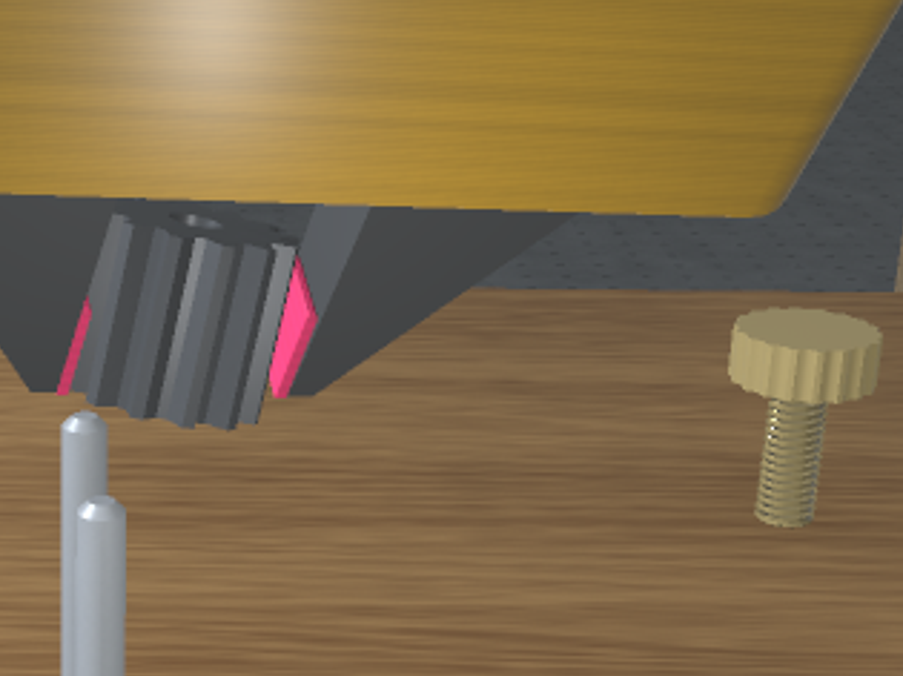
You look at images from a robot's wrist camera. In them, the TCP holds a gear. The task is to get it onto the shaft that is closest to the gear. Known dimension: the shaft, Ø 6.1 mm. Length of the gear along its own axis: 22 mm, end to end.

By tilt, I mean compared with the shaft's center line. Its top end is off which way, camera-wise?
Away from the camera.
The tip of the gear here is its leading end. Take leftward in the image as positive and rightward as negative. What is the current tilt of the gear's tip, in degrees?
11.0°
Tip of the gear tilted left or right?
Left
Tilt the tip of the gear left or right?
Right
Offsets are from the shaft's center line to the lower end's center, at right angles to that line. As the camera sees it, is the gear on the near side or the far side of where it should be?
the far side
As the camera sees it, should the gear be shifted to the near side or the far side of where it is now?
the near side
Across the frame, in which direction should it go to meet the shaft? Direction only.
left
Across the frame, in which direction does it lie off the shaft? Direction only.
right
